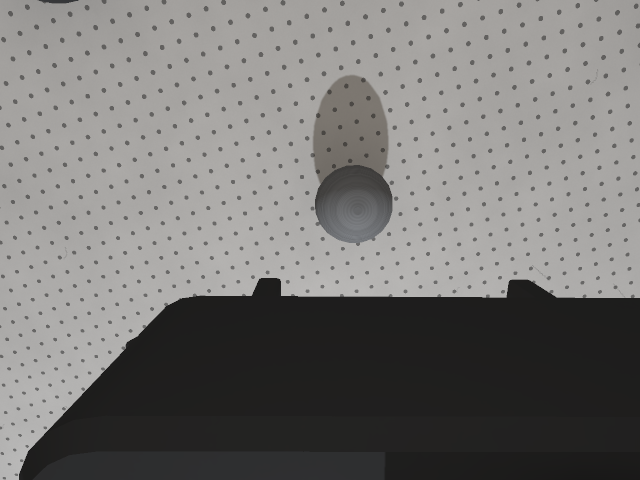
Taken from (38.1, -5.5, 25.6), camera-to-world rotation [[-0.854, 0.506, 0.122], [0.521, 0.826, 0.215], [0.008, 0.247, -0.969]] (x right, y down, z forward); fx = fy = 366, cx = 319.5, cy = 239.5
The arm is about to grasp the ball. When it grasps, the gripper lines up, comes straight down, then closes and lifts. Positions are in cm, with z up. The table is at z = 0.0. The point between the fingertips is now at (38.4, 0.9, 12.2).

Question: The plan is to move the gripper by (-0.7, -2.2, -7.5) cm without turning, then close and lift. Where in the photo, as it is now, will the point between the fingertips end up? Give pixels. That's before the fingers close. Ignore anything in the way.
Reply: (359, 207)

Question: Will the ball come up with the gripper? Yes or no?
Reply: No
